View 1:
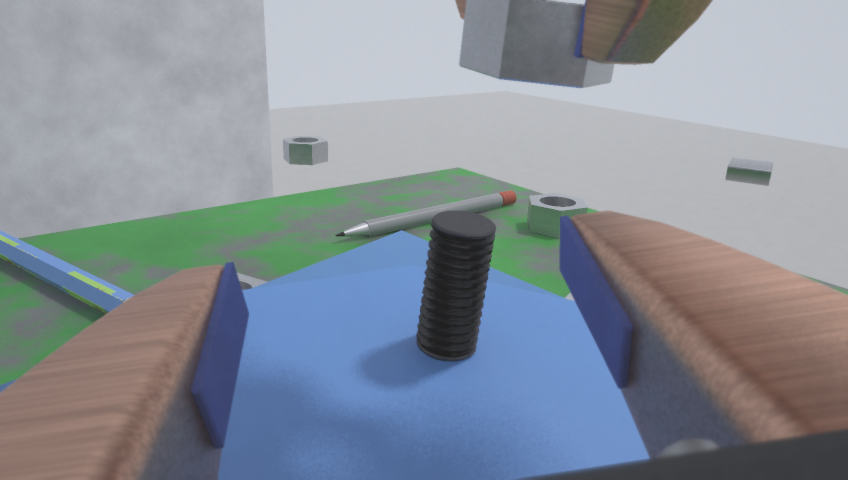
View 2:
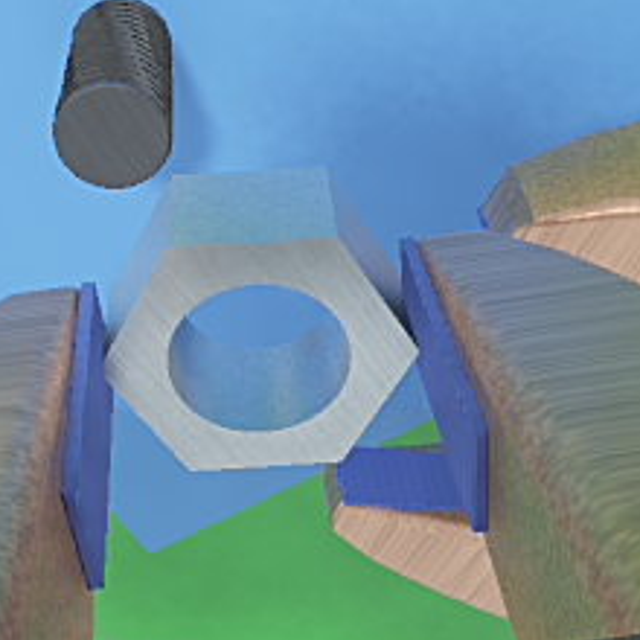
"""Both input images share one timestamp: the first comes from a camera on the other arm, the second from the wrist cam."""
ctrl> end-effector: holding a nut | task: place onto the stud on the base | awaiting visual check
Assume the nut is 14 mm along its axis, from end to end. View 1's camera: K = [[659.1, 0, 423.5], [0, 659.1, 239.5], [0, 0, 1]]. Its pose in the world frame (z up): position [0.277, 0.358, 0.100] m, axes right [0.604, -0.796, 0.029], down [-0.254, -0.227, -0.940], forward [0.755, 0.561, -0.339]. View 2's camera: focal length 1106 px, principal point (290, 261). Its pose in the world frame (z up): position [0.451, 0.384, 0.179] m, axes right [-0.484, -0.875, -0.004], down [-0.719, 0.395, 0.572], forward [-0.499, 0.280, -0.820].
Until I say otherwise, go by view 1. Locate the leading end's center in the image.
(534, 74)
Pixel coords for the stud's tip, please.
(464, 221)
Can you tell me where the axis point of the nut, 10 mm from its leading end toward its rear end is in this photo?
(542, 20)
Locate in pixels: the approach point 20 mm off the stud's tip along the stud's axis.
(476, 139)
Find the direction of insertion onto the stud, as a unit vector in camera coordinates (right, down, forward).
[-0.12, 0.91, 0.40]
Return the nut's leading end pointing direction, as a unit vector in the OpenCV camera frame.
[-0.10, 0.93, 0.37]
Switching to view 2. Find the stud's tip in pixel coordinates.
(112, 138)
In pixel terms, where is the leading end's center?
(255, 281)
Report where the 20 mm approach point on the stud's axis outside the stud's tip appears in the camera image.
(104, 213)
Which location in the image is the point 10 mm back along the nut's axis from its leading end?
(258, 338)
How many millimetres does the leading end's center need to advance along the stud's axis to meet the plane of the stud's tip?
38 mm
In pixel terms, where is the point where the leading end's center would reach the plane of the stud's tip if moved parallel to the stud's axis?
(237, 125)
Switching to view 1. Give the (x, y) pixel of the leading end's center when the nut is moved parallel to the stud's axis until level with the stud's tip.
(502, 250)
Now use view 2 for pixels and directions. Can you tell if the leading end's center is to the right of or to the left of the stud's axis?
right
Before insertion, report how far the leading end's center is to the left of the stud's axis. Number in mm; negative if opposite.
-16
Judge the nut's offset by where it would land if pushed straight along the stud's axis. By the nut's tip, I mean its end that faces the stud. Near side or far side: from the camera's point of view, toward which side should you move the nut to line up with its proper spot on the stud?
Far side
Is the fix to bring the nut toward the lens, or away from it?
Away from the lens, 2 mm.
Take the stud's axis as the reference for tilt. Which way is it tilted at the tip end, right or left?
right
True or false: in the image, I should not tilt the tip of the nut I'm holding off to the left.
False
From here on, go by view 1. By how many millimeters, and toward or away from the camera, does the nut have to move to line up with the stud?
13 mm away from the camera.
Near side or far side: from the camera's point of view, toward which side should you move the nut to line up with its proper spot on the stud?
Far side
